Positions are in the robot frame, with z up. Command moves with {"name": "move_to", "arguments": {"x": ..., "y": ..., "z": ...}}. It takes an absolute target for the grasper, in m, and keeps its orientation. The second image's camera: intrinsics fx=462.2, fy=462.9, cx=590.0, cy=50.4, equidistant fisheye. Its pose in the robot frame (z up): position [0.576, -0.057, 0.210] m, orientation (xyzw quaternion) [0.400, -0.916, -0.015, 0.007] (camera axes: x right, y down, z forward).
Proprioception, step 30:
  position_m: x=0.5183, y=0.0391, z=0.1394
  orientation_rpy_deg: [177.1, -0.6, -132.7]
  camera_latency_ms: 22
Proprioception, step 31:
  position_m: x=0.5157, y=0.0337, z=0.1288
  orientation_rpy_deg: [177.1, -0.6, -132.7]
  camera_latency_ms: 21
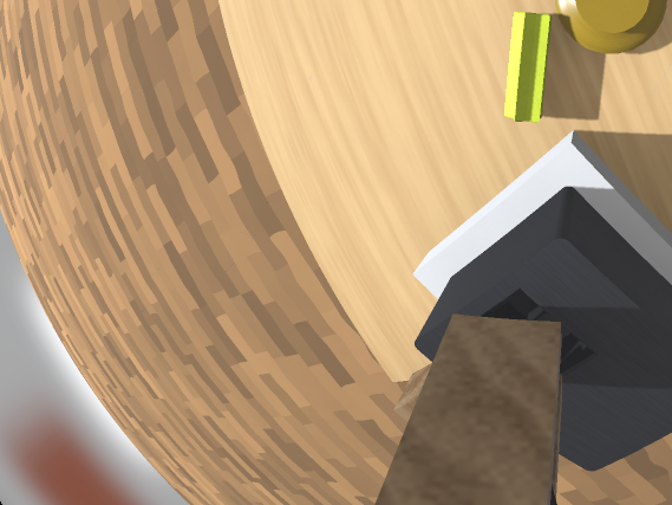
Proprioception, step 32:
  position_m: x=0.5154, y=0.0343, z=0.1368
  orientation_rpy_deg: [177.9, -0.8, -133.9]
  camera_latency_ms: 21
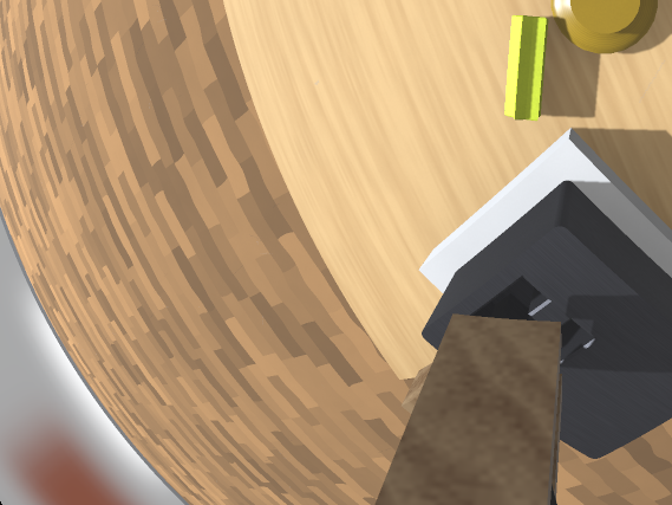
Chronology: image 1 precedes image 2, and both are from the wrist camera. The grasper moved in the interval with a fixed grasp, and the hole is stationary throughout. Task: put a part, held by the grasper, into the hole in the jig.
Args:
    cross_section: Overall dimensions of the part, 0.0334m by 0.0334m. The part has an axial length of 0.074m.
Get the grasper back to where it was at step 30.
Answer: {"name": "move_to", "arguments": {"x": 0.5183, "y": 0.0391, "z": 0.1394}}
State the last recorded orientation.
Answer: [177.9, -0.8, -133.9]
